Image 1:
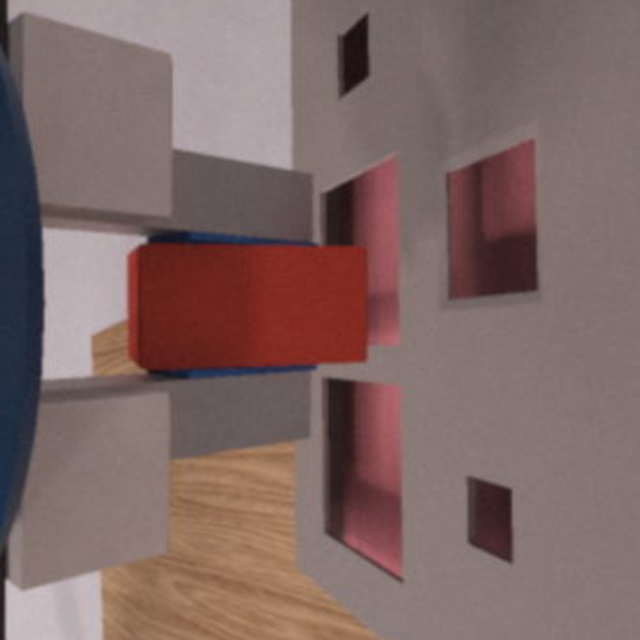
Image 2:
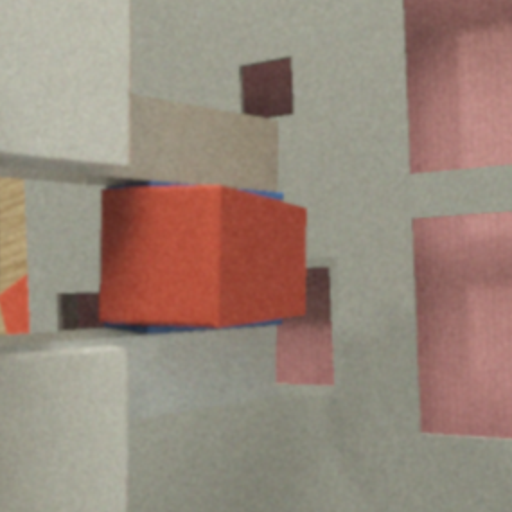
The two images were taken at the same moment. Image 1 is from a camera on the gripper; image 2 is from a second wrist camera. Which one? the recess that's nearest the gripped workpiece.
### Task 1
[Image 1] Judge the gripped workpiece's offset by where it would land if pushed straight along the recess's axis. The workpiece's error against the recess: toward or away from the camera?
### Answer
Away

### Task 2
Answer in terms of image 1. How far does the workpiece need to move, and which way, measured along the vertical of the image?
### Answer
14 mm toward the top

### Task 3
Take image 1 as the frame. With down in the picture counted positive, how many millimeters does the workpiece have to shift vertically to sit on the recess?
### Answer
-14 mm

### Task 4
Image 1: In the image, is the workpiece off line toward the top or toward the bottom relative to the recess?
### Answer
Toward the bottom

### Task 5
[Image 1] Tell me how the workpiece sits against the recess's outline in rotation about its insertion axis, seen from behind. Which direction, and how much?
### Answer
Clockwise, 3 degrees

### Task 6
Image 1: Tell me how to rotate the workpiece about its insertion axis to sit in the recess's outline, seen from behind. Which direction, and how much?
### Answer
Counterclockwise, 3 degrees

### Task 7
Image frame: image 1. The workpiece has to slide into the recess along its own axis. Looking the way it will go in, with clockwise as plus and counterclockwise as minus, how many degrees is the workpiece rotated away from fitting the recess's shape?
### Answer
+3°

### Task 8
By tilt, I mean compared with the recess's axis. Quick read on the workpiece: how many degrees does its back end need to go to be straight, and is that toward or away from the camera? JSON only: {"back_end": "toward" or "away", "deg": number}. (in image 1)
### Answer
{"back_end": "toward", "deg": 2}

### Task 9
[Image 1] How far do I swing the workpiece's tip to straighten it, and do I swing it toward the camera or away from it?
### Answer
2°, away from the camera

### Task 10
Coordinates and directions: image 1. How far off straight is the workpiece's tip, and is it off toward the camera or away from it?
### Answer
2°, toward the camera
